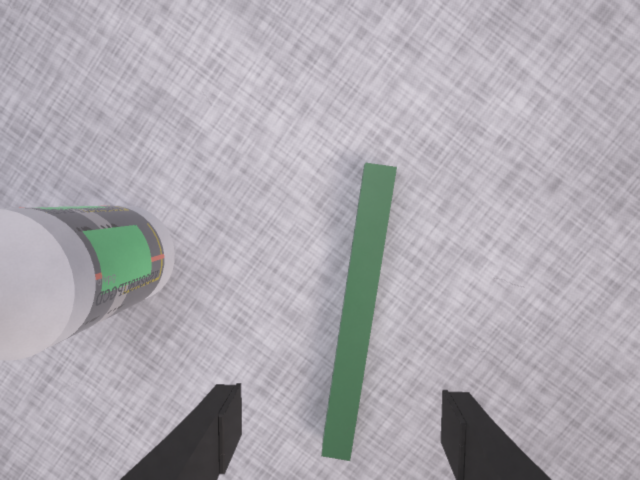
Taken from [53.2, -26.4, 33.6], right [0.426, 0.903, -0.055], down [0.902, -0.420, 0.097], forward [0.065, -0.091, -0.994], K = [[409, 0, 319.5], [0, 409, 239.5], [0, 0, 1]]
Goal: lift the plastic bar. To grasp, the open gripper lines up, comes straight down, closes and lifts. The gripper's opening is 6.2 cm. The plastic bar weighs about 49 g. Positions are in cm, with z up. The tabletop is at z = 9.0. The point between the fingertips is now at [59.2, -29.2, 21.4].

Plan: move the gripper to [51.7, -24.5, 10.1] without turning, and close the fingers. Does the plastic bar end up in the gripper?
Yes

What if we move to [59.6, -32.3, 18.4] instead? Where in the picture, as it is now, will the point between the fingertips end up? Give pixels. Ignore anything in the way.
[274, 412]

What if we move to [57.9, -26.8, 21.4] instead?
[396, 344]

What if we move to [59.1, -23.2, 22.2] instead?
[535, 341]

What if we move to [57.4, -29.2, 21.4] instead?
[316, 362]
